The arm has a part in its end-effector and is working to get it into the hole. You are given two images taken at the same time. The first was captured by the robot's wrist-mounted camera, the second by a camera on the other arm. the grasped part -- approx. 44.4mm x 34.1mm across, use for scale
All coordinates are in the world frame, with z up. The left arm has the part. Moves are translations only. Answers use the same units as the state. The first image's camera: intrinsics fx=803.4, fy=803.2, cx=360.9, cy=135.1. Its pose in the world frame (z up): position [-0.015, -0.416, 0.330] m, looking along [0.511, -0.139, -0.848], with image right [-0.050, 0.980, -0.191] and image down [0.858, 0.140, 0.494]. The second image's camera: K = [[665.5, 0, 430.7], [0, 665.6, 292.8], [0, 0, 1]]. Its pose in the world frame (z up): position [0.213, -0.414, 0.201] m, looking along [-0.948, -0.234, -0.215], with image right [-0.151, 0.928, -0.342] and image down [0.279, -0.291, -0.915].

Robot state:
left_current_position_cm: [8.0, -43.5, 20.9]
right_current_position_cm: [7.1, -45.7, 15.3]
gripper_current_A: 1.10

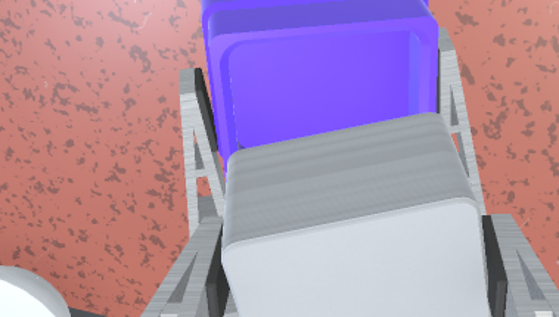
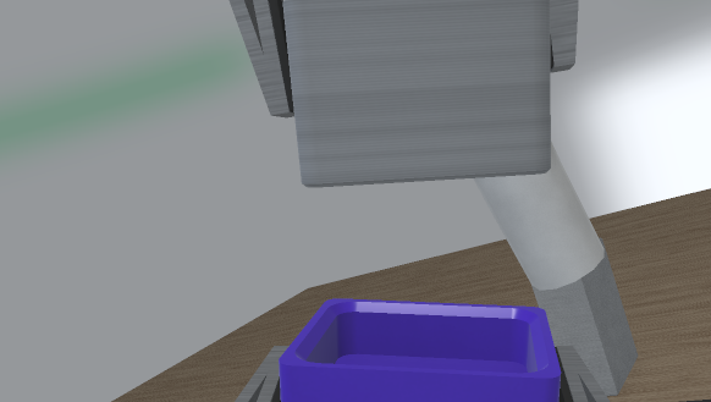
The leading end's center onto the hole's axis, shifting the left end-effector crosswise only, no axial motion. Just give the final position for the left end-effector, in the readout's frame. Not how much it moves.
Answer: [7.7, -43.4, 20.9]

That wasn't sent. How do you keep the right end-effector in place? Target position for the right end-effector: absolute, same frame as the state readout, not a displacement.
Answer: [7.1, -45.7, 15.3]

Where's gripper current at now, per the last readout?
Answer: 1.10 A
